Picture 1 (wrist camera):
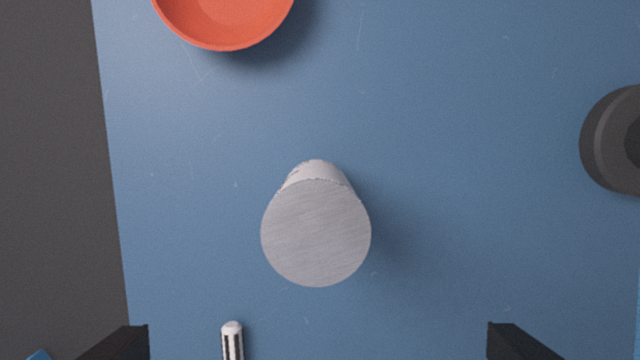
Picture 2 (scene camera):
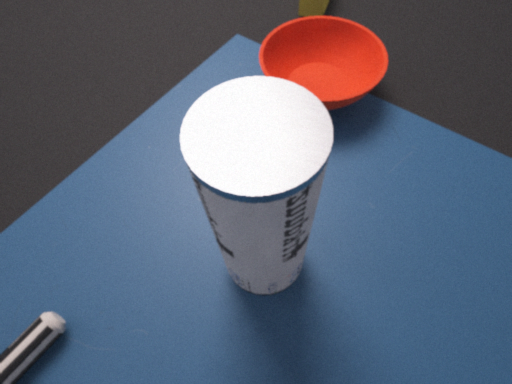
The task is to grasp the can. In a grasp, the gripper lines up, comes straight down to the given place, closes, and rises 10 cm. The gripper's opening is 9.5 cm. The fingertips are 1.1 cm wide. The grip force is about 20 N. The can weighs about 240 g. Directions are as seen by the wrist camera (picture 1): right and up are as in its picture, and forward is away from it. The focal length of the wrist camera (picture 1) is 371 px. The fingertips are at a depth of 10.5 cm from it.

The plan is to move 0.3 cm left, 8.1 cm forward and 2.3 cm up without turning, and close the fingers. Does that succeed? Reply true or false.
true

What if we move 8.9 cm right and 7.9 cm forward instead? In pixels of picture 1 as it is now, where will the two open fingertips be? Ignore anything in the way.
(403, 271) and (594, 270)

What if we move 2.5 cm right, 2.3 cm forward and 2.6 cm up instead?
(253, 237) and (528, 235)

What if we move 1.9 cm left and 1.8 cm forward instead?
(116, 317) and (403, 315)

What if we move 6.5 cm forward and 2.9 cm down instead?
(214, 342) and (423, 341)

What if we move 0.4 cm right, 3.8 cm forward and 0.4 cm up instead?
(205, 287) and (452, 286)

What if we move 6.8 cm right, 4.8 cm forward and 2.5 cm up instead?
(369, 228) and (599, 227)
